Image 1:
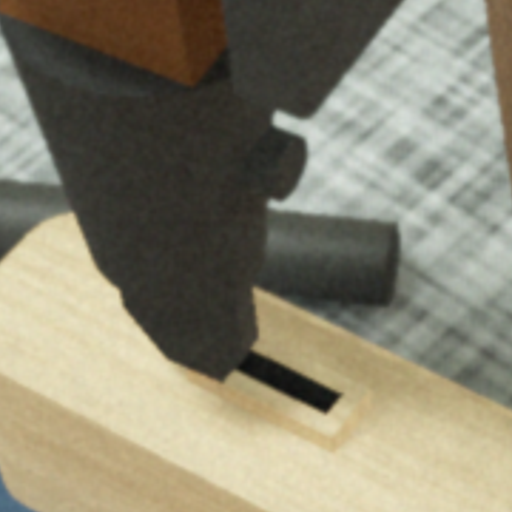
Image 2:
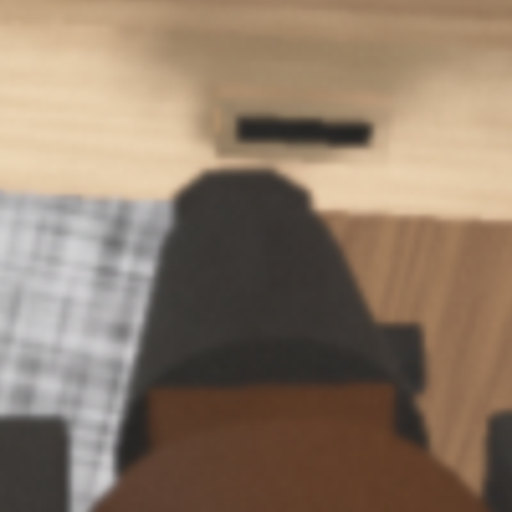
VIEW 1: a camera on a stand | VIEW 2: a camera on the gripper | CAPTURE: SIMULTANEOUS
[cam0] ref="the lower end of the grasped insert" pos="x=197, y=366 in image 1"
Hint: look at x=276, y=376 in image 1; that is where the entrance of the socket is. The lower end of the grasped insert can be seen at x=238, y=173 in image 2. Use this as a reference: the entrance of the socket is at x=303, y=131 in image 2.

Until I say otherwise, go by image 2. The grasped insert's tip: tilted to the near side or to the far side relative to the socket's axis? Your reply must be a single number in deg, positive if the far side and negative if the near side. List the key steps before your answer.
If it were straight, the grasped insert would be seen about 26° from end-on
It's seen about 26° from end-on
Its rear end leans 26 - 26 = 0°
Answer: 0
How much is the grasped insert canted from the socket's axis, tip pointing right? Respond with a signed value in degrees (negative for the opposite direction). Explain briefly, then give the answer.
Tip at x=238, y=173
30 mm back along its center line: x=259, y=350
If it were straight, that would be at x=248, y=351
The difference has a component of 10.4 px right
At about 13.62 px/mm, that's 10.4 / 13.62 = 0.8 mm
Its rear end leans asin(0.8 / 30) = 2° that way, so its tip points left
Answer: -2
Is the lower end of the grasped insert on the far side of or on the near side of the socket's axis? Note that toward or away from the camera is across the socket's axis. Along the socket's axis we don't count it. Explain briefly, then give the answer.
Image 2: tip at x=238, y=173, socket at x=303, y=131
Image 1: tip at x=197, y=366, socket at x=276, y=376
Let g be the gap along the axis, d the offset away from image 2's camera, and s the offset to the right in image 2
s ≈ -6.1 mm
In image 2 it looks 2.8 mm out along the axis: 0.42 g + 0.91 d + 0.04 s = 2.8
In image 1 it looks 1.8 mm out along the axis: 0.61 g - 0.67 d - 0.42 s = 1.8
Solving: g = 1.6 mm, d = 2.6 mm
Answer: Far side
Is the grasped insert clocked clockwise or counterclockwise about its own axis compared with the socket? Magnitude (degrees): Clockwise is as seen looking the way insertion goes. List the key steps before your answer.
Across its tip, its midline runs from x=206, y=174 to x=270, y=172
Matched to the socket, that would run from x=206, y=171 to x=270, y=174
So it's rolled about 5° counterclockwise
Answer: 5° counterclockwise
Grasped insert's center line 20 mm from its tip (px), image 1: x=173, y=216
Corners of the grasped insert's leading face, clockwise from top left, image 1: x=173, y=350, x=229, y=374, x=222, y=383, x=165, y=359
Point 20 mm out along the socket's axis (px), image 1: x=253, y=225
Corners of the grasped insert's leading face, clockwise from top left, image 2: x=205, y=167, x=270, y=166, x=270, y=178, x=206, y=180
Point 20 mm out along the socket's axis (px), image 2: x=318, y=238
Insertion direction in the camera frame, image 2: [0.02, -0.33, 0.94]
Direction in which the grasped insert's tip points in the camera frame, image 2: [-0.01, -0.33, 0.95]
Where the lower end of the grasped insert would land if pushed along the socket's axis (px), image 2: x=237, y=165
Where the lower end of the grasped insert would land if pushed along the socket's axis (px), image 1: x=199, y=378
